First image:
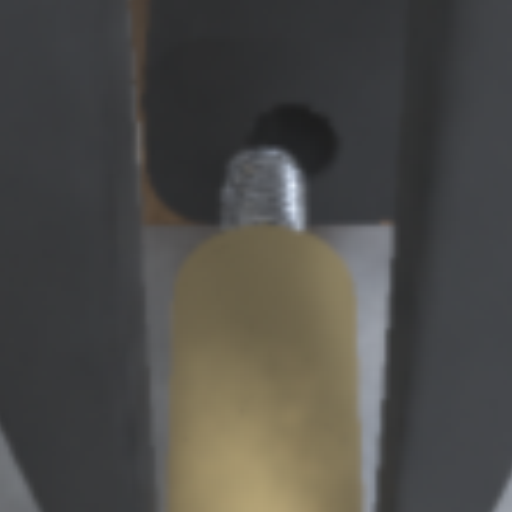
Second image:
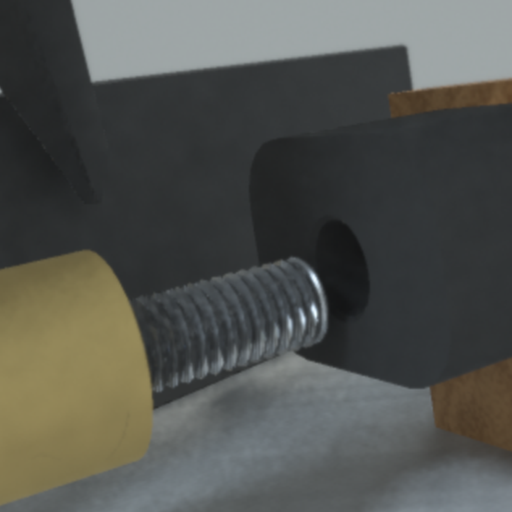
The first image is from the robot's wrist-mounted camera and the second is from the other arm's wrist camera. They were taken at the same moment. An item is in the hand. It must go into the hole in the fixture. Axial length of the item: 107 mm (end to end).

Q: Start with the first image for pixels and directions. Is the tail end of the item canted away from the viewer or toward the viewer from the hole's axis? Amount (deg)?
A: 0.0°
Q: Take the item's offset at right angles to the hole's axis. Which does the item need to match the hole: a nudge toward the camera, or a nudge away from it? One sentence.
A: It needs a nudge toward the camera.
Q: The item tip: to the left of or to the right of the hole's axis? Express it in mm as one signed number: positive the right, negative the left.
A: -4
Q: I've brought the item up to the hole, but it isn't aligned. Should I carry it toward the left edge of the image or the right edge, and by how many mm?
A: The right edge, 4 mm
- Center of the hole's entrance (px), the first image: (292, 146)
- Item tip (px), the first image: (263, 180)
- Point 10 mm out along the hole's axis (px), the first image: (293, 195)
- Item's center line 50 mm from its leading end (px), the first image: (264, 465)
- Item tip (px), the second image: (306, 300)
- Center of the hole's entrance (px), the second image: (337, 269)
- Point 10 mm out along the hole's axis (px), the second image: (257, 290)
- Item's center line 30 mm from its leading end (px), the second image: (38, 374)
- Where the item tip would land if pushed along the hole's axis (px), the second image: (325, 294)
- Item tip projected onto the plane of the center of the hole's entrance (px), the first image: (263, 168)
